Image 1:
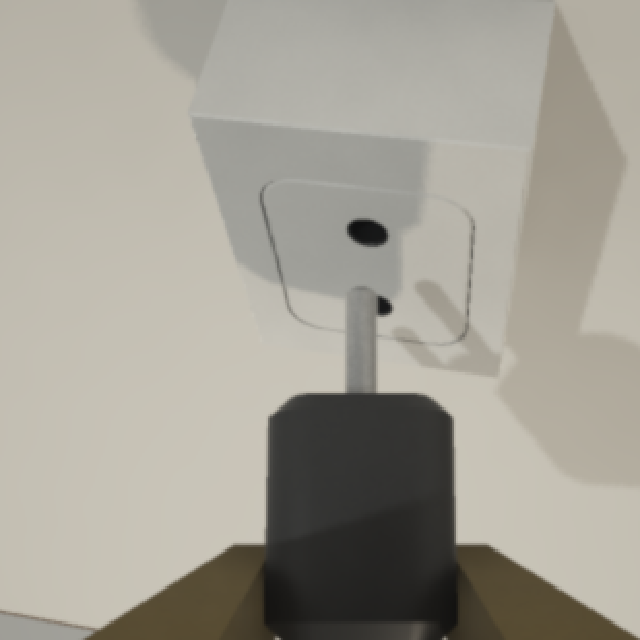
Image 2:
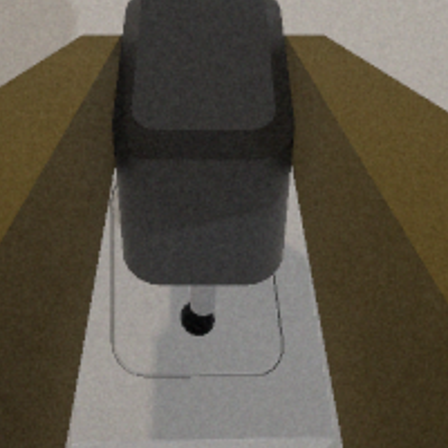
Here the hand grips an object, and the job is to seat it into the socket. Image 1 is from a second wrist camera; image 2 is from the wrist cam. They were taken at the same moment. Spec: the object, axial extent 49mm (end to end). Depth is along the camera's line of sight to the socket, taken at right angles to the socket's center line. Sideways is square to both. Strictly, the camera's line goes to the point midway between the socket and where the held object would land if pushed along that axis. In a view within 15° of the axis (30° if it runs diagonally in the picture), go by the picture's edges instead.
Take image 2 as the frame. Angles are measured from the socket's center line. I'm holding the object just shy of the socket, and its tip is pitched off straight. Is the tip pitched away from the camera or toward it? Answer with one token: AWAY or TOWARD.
TOWARD

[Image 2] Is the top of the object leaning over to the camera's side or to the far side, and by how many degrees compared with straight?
To the far side, 6 degrees.

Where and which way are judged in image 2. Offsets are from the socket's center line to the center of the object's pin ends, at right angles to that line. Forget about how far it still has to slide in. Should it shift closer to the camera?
No

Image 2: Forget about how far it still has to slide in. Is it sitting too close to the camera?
Yes

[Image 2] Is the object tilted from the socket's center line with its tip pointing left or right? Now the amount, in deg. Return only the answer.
right, 15 degrees

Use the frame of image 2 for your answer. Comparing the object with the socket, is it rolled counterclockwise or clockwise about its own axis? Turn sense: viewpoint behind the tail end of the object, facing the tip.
clockwise

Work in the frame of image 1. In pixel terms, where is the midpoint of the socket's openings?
[371, 271]

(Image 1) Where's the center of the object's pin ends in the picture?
[360, 316]

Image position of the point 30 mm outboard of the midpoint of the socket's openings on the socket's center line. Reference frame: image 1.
[330, 441]

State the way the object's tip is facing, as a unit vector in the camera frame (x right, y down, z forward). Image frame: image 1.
[0.00, -0.98, 0.19]

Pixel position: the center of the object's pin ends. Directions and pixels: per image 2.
[202, 257]

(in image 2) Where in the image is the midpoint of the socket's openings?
[194, 267]

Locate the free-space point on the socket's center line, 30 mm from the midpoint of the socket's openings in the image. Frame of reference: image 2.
[229, 188]

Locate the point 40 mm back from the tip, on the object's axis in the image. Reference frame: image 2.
[203, 92]

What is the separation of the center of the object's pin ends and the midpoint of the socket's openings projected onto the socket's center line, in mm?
10.1 mm

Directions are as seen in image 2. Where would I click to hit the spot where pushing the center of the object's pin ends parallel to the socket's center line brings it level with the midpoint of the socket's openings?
[192, 281]

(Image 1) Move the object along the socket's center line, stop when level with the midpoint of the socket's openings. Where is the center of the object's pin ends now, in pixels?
[373, 261]

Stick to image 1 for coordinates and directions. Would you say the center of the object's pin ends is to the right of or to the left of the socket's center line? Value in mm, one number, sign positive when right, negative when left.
0.0
